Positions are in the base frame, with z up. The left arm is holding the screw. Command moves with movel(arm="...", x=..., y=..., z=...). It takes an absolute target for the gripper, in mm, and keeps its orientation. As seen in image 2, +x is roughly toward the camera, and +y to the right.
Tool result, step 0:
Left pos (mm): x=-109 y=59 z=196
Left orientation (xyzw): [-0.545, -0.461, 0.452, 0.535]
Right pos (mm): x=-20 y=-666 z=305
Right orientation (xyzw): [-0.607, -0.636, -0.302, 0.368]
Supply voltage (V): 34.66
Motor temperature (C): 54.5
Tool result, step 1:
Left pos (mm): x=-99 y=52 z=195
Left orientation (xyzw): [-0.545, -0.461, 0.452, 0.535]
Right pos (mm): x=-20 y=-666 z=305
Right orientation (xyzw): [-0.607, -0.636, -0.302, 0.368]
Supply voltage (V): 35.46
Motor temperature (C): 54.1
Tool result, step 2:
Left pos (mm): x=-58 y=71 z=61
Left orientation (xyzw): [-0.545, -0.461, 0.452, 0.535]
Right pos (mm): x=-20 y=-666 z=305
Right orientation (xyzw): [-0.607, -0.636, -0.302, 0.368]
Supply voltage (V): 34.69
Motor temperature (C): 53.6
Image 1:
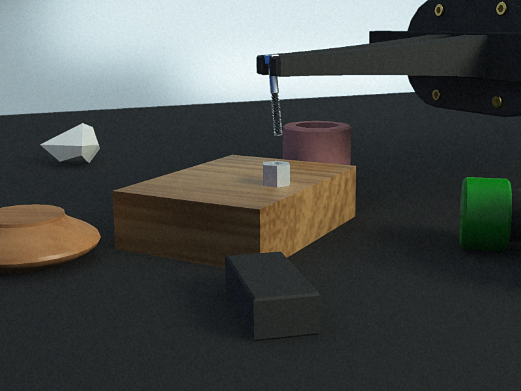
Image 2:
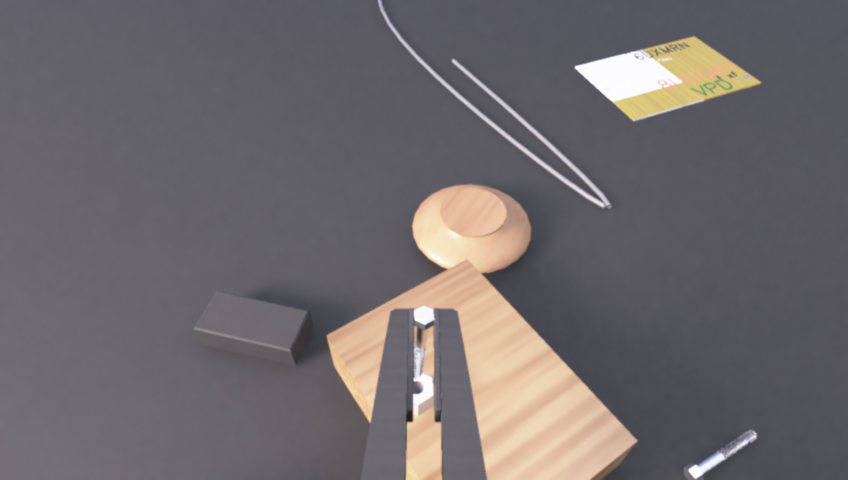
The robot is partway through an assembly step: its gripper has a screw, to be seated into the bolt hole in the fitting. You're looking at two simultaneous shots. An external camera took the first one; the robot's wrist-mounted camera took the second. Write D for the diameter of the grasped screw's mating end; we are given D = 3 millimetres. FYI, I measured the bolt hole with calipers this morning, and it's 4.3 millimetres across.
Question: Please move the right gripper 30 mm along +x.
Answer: movel(arm="right", x=10, y=-666, z=305)

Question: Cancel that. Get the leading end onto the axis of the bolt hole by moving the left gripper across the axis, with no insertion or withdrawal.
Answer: movel(arm="left", x=-59, y=71, z=61)

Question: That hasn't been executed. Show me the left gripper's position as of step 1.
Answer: x=-99 y=52 z=195
